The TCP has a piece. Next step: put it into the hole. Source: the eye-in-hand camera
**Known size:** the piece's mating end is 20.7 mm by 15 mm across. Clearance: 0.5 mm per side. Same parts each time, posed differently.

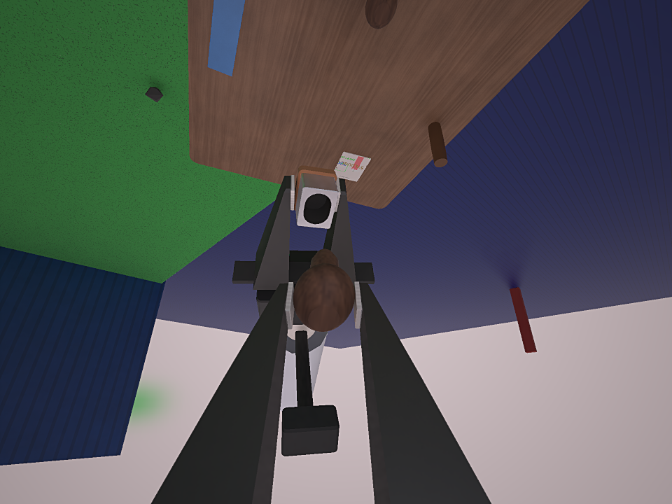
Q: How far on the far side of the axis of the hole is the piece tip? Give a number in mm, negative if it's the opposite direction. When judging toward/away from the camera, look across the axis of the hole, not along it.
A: 14.9
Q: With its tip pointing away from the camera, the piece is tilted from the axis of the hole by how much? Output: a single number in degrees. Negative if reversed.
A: 2
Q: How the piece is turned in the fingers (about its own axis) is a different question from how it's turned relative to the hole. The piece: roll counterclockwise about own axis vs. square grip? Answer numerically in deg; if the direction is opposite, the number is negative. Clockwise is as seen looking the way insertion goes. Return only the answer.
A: -7
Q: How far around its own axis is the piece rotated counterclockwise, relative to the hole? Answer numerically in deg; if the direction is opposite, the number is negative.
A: 4
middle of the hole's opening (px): (317, 209)

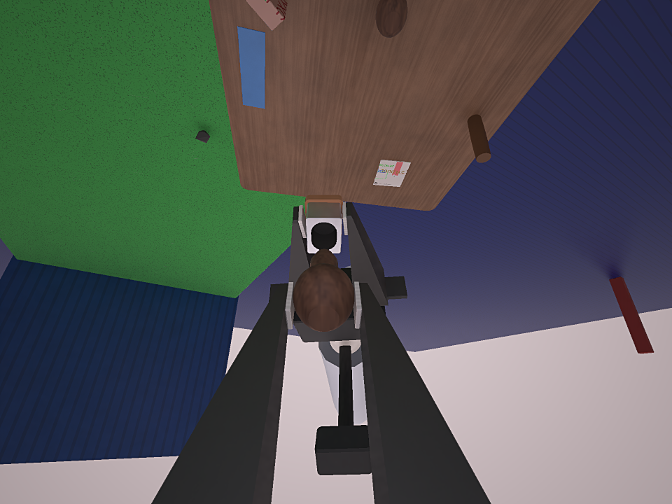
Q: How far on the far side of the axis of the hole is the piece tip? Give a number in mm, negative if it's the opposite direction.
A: -0.3
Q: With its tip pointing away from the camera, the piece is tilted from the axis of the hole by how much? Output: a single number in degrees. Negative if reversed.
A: 0
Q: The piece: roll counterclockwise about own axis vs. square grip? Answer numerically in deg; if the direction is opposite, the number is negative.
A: 0
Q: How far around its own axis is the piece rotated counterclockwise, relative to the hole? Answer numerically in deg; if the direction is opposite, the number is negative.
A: 0
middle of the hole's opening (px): (324, 236)

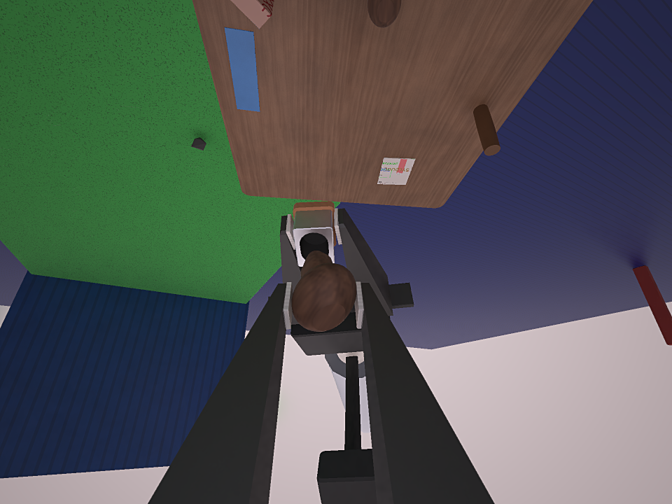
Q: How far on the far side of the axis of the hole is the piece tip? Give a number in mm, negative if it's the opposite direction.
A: 6.3
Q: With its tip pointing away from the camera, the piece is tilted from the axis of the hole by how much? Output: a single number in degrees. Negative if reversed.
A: 3
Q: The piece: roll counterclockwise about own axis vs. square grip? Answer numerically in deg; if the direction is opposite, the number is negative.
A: -27
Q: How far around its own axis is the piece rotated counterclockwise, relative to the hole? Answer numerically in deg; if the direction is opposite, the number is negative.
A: -31
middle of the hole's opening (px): (314, 248)
